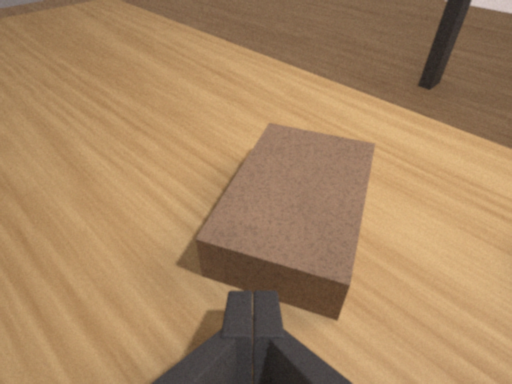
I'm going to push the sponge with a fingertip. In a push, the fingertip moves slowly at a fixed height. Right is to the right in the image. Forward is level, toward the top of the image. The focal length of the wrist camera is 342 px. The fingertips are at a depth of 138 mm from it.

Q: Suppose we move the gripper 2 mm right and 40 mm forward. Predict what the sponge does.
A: It slides, and turns clockwise by about 5° (seen from above).

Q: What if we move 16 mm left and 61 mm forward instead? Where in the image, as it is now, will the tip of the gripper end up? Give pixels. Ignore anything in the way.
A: [223, 209]
